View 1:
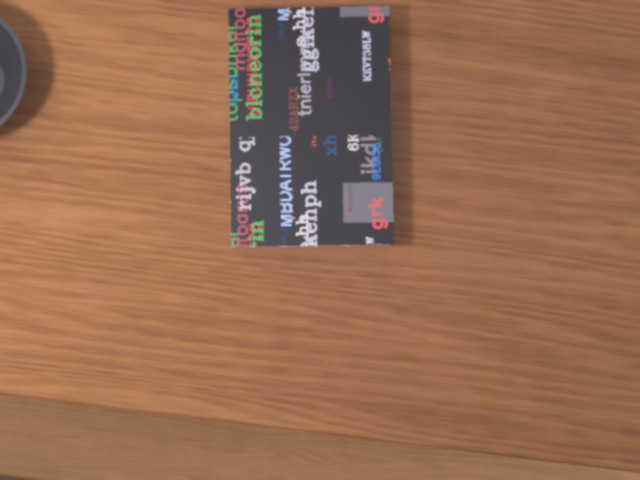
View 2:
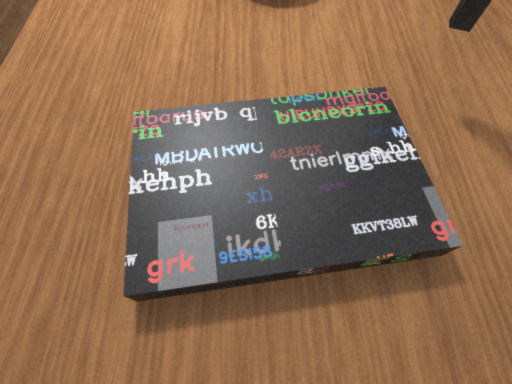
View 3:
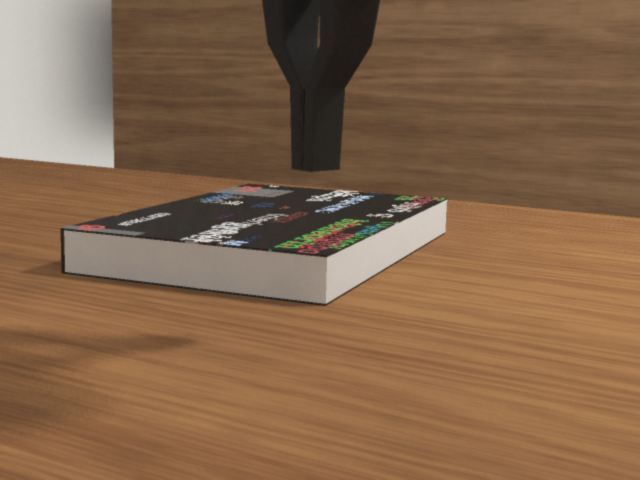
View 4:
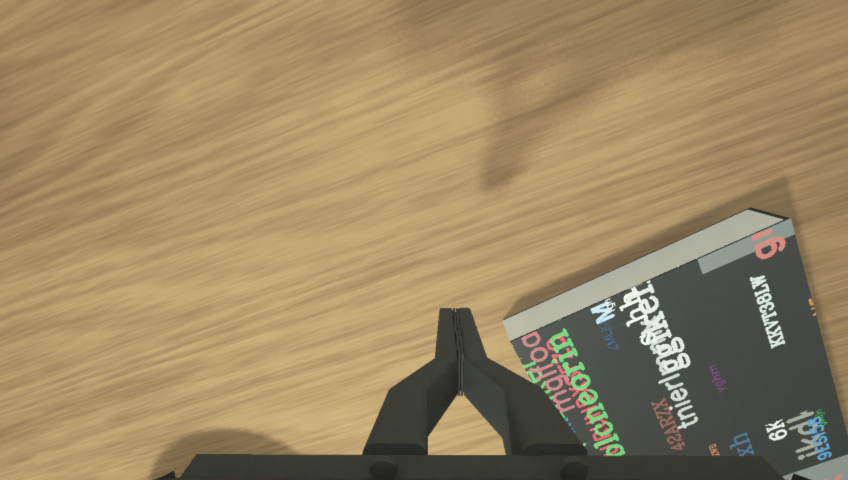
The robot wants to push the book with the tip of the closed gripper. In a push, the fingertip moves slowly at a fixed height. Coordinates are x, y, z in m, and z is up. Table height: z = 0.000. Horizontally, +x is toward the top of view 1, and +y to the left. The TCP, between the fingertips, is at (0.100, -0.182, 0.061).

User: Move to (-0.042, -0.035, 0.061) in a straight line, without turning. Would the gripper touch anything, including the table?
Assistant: No.
